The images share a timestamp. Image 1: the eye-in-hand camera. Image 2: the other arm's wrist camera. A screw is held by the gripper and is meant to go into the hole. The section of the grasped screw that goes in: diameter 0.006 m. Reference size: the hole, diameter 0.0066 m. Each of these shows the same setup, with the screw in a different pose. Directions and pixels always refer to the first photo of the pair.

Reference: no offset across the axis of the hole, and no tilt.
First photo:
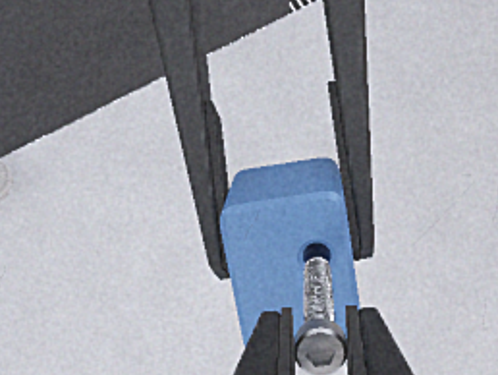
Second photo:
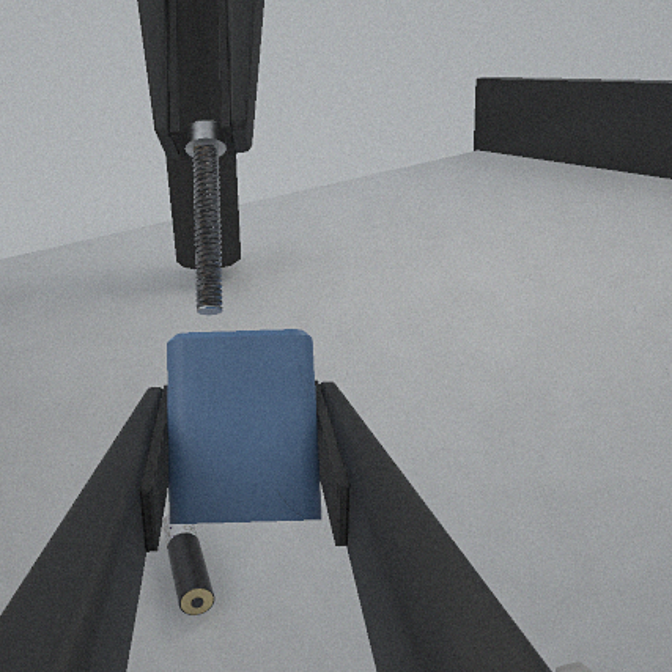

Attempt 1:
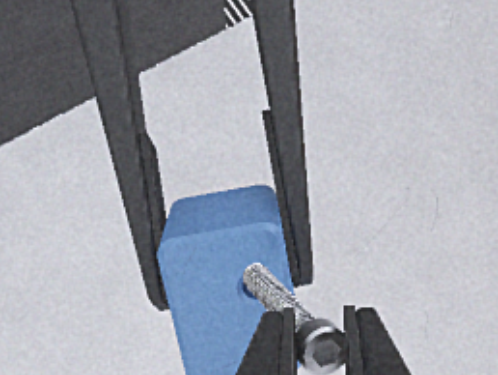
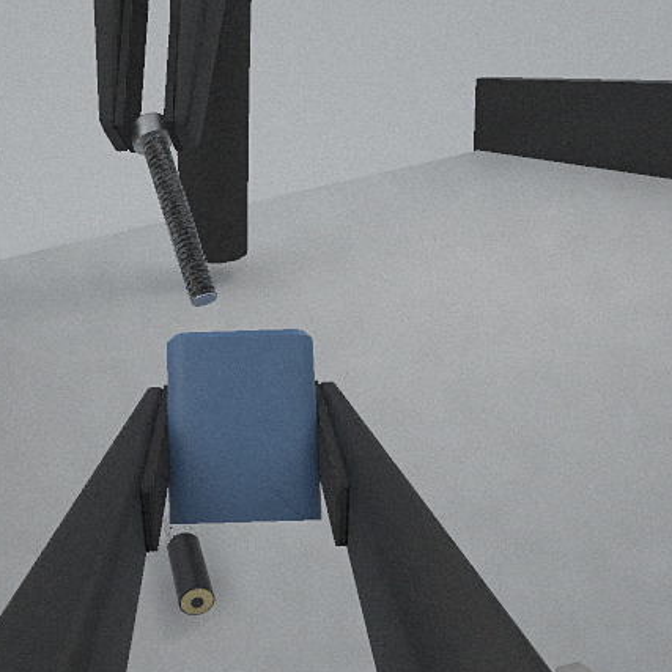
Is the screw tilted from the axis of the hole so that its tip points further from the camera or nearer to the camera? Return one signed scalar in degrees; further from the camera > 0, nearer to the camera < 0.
0

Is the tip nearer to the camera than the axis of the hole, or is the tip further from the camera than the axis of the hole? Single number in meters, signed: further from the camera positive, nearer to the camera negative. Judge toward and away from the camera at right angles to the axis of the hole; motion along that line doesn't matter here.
-0.0062

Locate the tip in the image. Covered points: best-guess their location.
[255, 275]

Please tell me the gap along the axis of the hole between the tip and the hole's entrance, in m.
0.0085 m

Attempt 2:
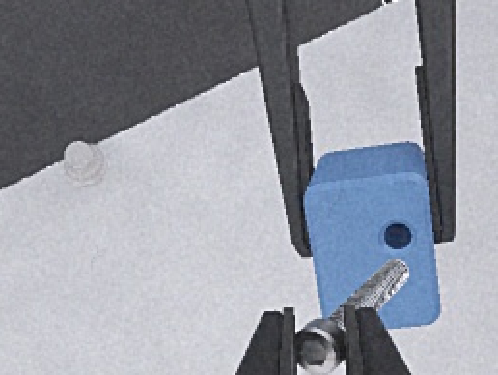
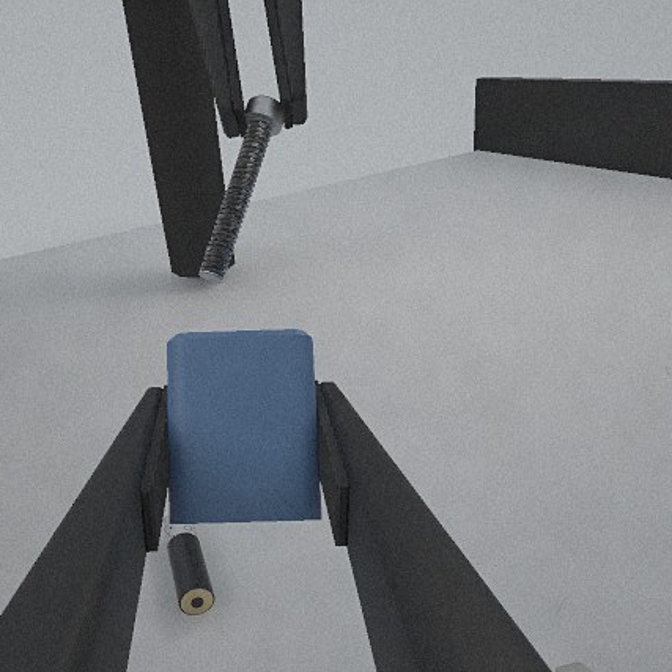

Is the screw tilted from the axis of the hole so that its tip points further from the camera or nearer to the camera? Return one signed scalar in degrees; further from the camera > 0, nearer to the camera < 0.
-1

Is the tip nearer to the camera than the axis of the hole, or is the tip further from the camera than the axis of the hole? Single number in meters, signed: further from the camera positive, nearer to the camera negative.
0.0023

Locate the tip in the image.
[397, 270]

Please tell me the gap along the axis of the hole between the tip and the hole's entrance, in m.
0.0164 m

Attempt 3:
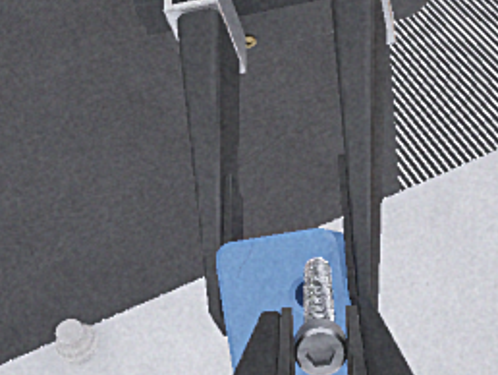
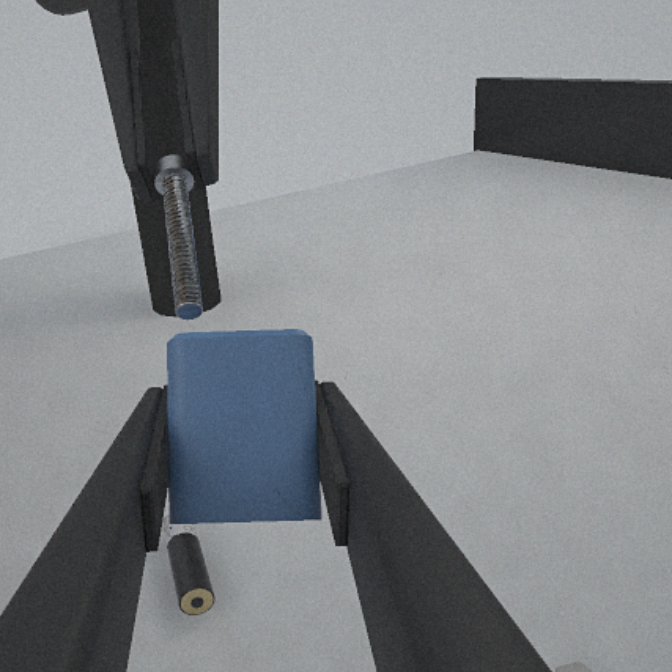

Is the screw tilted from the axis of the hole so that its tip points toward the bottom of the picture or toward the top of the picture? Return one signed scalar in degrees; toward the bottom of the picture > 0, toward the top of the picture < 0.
-19

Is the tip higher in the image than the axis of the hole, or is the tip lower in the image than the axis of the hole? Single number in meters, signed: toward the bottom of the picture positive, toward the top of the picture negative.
-0.0060

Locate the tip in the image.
[317, 269]

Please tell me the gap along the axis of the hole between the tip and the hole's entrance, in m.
0.0064 m

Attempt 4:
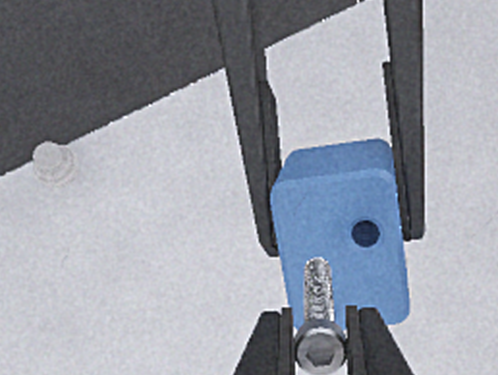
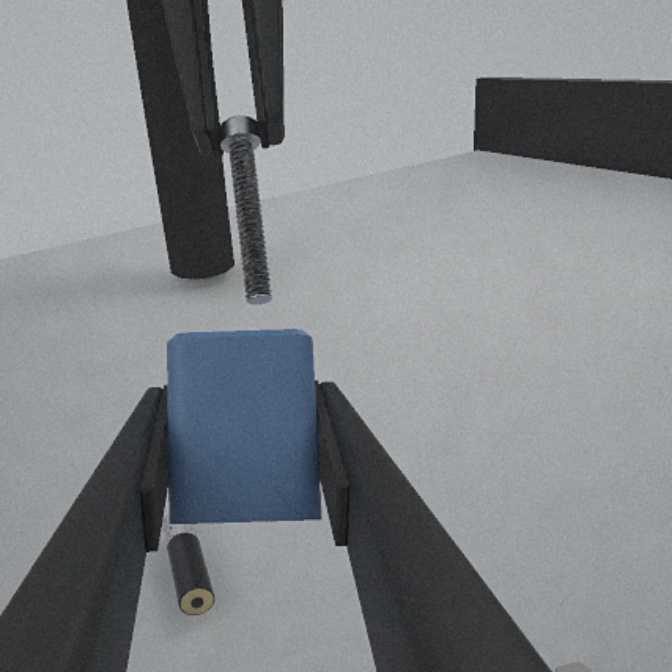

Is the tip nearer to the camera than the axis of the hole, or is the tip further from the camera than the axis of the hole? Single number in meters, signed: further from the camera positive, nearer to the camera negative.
0.0056

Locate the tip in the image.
[317, 269]

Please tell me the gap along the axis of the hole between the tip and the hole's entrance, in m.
0.0110 m

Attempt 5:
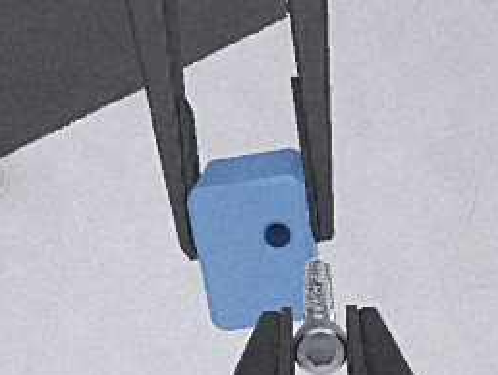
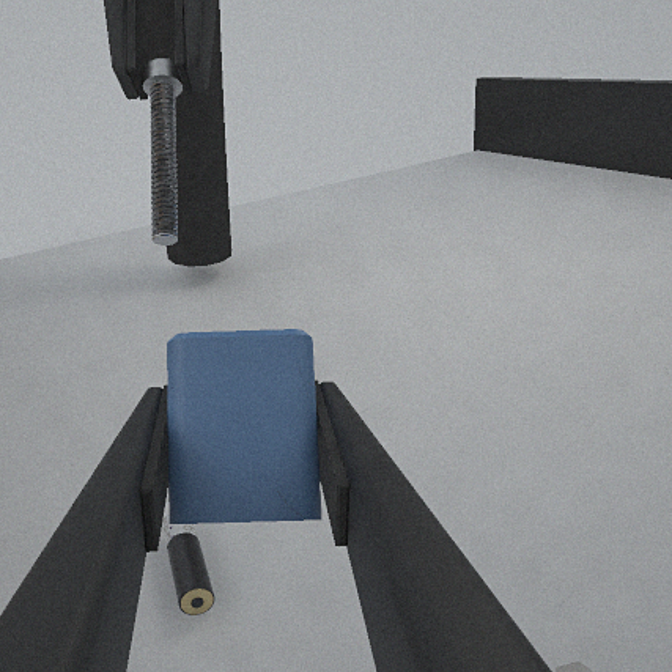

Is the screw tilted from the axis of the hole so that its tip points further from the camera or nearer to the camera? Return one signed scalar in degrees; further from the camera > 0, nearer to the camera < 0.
-1

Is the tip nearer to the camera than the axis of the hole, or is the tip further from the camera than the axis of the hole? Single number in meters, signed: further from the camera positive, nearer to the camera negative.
-0.0007

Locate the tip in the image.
[317, 269]

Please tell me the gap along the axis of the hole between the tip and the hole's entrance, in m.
0.0252 m
